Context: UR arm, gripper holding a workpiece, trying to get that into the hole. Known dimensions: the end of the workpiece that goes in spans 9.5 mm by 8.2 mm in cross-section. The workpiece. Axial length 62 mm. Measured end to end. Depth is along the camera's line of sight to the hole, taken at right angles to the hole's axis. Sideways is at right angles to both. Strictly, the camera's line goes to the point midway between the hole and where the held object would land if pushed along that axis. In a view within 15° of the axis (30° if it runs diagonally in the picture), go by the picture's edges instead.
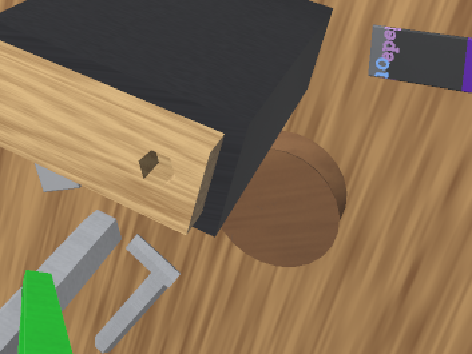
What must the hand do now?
It's lined up and straight, so slide it straight in.

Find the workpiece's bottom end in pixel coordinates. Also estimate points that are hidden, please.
[103, 228]

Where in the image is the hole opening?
[156, 169]

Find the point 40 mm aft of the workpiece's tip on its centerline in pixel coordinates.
[13, 330]

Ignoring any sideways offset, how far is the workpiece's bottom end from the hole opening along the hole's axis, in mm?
33.1 mm

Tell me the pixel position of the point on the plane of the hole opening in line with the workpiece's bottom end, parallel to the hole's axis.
[156, 168]
